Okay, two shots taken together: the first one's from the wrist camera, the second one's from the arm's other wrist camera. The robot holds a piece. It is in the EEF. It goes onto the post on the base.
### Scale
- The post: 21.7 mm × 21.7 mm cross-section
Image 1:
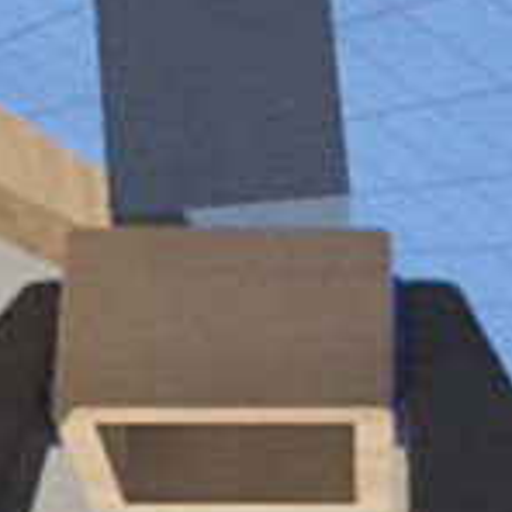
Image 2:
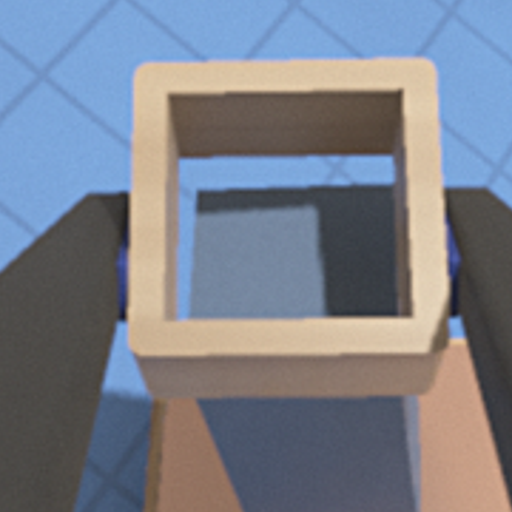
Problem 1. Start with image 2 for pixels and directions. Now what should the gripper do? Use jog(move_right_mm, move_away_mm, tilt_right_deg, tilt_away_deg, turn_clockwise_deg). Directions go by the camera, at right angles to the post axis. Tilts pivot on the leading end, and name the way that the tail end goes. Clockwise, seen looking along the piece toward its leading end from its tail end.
jog(0.2, 0.8, -4, 11, 2)
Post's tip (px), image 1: [234, 240]
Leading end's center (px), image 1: [238, 292]
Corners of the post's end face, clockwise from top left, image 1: [108, 216], [351, 195], [346, 261], [129, 281]
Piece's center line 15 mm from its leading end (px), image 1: [233, 444]
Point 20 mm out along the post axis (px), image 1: [253, 448]
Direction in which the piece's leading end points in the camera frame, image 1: [0.00, -0.90, 0.43]
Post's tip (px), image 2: [293, 275]
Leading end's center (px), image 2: [287, 259]
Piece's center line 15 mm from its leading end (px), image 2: [286, 209]
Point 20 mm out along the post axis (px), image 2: [269, 179]
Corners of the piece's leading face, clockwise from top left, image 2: [150, 131], [421, 127], [435, 396], [144, 398]
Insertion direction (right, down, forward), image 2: [0.14, 0.52, 0.84]
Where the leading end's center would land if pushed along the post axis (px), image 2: [293, 282]
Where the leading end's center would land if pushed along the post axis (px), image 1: [234, 238]
